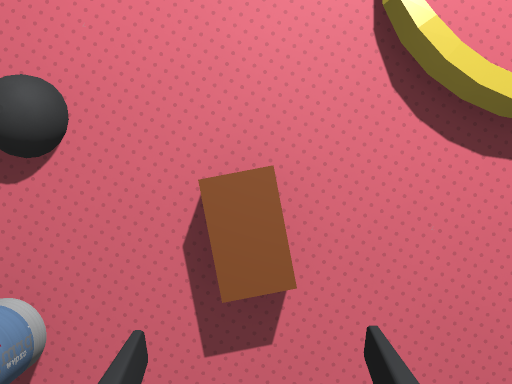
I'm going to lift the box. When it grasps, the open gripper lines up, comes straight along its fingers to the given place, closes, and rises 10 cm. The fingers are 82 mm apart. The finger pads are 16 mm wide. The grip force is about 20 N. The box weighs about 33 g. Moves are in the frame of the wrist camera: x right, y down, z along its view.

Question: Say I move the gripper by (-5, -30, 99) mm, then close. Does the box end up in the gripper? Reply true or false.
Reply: true
